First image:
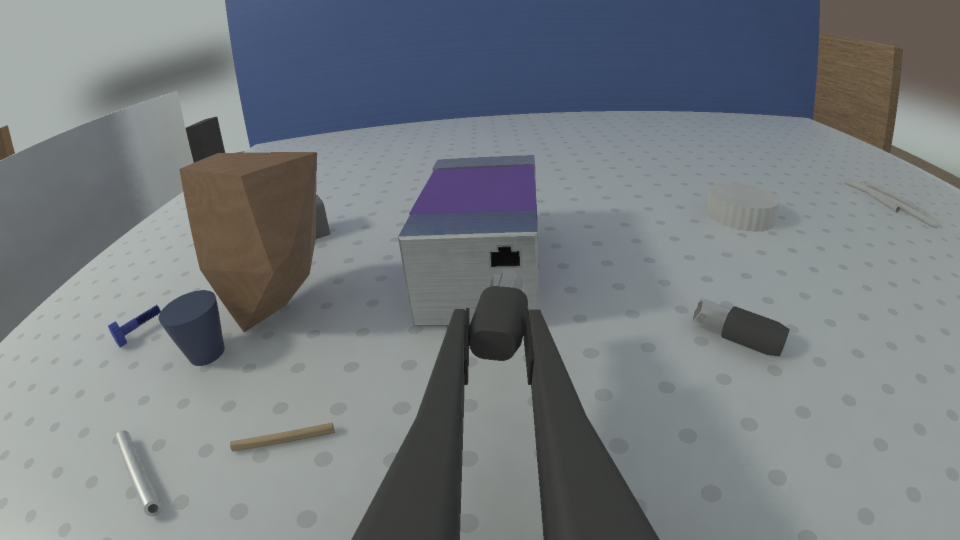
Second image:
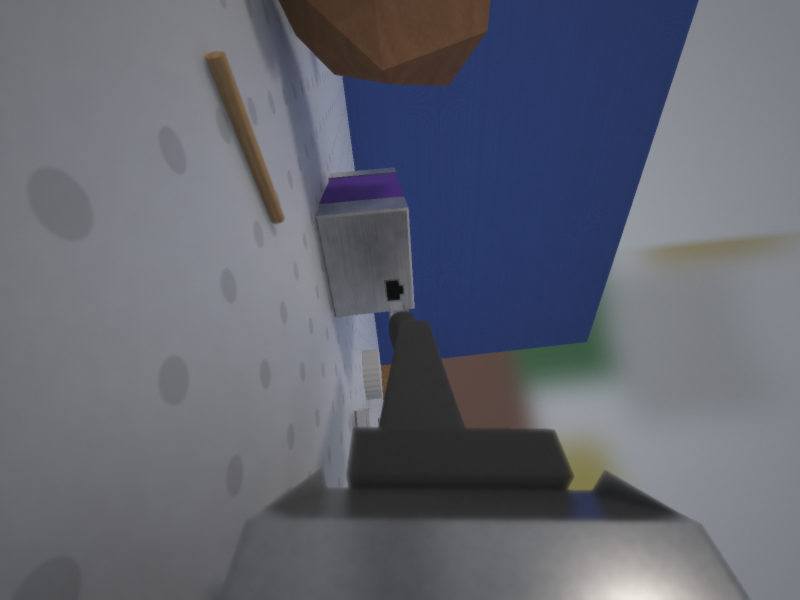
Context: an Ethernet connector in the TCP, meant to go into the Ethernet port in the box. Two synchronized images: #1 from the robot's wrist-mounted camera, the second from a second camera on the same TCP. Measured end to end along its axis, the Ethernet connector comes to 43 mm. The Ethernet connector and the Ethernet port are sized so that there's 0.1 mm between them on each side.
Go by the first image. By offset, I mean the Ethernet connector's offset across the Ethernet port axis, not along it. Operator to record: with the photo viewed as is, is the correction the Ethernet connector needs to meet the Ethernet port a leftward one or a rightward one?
Leftward
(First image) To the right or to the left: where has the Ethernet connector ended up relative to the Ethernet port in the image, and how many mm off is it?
To the right, 2.0 mm
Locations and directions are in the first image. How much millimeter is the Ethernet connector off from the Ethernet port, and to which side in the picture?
2.0 mm to the right
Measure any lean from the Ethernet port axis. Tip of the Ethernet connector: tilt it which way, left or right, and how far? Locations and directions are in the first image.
5° to the left
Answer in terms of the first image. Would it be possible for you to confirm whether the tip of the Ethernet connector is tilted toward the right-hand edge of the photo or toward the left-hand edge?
It is tilted toward the right-hand edge.
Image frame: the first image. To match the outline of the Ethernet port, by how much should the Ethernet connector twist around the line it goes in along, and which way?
Anticlockwise, 5°.
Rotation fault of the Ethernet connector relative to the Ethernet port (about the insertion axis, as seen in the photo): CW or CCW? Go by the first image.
CW
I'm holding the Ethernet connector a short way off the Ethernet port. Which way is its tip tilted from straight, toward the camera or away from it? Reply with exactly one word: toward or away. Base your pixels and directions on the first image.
away
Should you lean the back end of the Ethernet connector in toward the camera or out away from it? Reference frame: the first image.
away
